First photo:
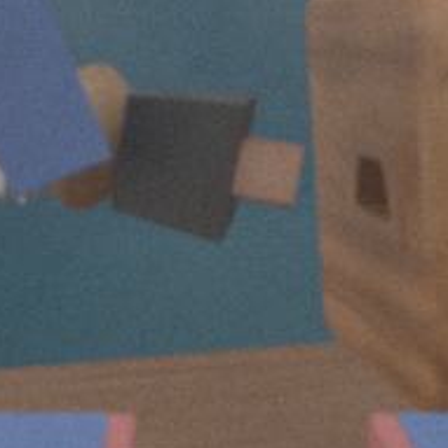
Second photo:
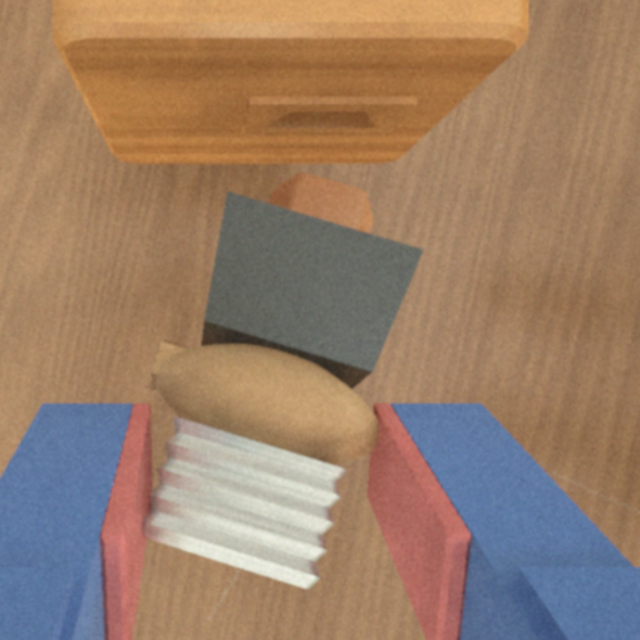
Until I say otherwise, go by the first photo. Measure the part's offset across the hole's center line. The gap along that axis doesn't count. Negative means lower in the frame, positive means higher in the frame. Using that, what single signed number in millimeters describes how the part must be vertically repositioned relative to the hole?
-2.9 mm
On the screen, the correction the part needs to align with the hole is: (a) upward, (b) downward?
(b) downward
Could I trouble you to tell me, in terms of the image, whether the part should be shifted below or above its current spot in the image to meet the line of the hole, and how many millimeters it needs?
Below, 2.9 mm
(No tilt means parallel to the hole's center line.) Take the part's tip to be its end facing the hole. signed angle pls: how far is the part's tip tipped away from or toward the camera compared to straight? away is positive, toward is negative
-15°
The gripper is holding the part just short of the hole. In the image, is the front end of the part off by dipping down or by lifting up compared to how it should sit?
down
